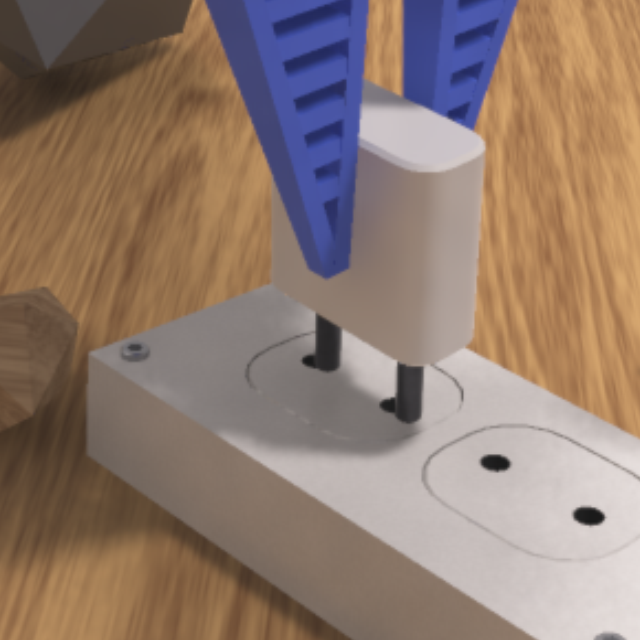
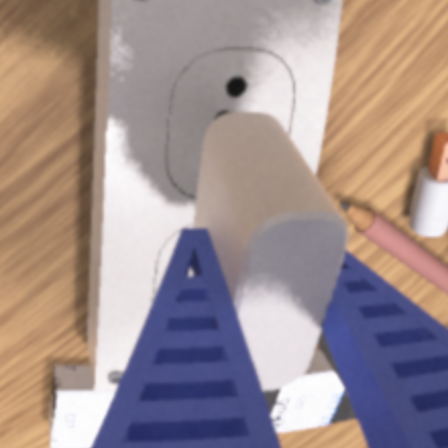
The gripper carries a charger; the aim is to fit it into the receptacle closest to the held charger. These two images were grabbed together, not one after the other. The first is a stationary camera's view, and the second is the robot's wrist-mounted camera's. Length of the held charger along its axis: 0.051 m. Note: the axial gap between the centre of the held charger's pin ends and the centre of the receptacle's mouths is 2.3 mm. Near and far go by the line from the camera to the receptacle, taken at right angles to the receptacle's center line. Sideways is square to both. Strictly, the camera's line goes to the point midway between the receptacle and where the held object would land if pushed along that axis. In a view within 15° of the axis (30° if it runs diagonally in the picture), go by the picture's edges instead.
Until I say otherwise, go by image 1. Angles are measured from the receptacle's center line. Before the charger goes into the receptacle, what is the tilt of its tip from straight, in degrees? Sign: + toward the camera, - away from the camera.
-5.7°
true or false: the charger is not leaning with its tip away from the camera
false
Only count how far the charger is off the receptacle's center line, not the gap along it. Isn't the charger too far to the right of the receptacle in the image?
Yes
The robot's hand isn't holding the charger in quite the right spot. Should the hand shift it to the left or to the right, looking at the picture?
It should shift it to the left.
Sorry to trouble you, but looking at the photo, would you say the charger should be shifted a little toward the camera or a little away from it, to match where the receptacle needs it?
away
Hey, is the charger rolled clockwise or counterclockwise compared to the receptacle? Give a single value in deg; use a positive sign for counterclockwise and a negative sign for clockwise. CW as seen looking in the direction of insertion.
0.0
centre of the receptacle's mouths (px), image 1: (354, 382)
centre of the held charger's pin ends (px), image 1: (367, 391)
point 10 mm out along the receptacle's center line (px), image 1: (358, 329)
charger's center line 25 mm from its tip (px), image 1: (371, 260)
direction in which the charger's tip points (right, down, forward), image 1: [-0.06, 0.91, 0.40]
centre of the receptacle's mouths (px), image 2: (231, 127)
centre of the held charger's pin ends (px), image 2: (218, 157)
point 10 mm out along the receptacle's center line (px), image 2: (246, 146)
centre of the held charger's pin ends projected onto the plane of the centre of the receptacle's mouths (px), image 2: (215, 153)
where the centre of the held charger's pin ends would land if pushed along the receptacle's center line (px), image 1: (366, 403)
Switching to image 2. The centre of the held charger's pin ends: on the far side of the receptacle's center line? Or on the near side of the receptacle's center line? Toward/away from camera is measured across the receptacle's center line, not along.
far side
